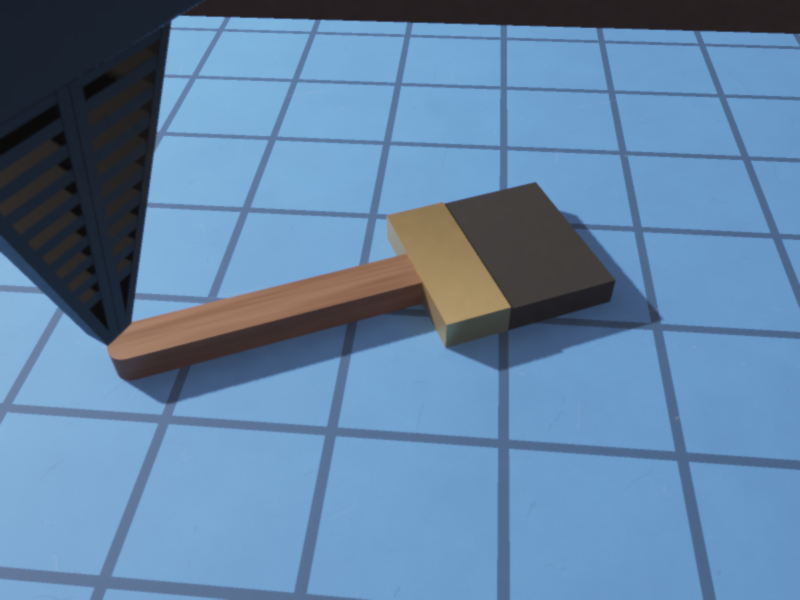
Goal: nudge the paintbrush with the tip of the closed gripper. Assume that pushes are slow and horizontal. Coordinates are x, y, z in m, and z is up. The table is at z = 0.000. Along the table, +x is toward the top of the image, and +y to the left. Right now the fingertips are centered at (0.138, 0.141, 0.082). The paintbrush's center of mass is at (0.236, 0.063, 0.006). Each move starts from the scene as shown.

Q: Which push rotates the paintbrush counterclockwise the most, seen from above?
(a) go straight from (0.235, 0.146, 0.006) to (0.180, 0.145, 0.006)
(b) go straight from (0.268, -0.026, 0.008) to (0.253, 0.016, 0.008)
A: (a)

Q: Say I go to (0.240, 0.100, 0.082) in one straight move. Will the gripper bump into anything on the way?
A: No

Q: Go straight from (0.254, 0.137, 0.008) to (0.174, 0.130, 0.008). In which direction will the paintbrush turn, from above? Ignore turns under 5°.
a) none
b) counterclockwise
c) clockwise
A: b
